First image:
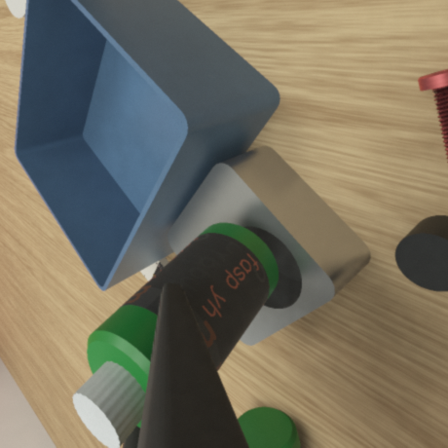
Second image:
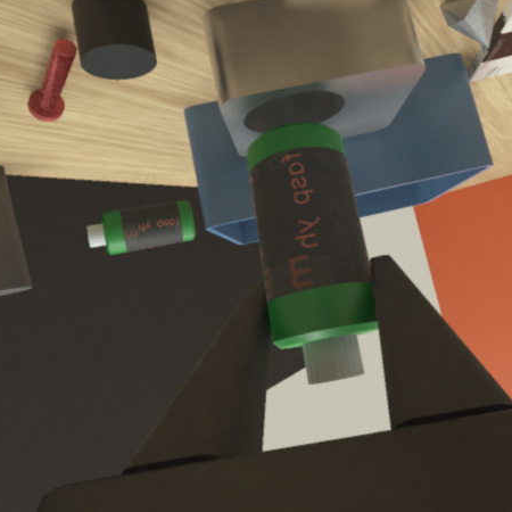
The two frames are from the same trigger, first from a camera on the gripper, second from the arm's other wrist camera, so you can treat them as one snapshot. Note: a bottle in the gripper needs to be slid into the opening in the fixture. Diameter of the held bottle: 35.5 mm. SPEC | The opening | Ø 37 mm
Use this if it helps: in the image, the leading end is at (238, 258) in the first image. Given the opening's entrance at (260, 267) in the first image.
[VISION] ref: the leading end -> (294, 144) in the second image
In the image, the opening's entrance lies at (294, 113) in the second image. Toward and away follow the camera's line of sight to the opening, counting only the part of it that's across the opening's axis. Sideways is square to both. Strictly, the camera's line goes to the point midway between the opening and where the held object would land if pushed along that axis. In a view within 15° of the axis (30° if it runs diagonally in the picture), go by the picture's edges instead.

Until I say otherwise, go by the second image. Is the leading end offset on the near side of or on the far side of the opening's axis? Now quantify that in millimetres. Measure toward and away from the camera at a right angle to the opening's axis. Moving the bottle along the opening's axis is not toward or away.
7.6 mm to the far side

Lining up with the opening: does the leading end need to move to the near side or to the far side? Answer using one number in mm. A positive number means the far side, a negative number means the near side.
-7.6

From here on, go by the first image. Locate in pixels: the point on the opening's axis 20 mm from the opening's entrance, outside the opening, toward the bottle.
(230, 289)

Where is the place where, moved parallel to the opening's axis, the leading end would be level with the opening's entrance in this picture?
(250, 250)

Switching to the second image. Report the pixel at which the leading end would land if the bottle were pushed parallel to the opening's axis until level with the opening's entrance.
(289, 122)

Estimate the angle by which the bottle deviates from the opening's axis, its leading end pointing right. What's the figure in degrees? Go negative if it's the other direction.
2

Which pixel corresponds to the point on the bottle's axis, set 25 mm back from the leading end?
(305, 207)

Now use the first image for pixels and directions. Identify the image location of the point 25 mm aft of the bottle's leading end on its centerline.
(206, 294)

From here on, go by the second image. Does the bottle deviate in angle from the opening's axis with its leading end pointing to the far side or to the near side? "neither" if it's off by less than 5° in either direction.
far side

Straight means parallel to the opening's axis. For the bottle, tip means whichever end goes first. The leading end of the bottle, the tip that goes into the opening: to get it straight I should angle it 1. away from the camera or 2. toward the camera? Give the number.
2

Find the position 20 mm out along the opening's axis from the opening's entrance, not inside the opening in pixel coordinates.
(307, 167)

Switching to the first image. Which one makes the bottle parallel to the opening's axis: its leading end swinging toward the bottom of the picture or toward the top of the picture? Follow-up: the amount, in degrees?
10° down

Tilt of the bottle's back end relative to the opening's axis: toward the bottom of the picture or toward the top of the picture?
down
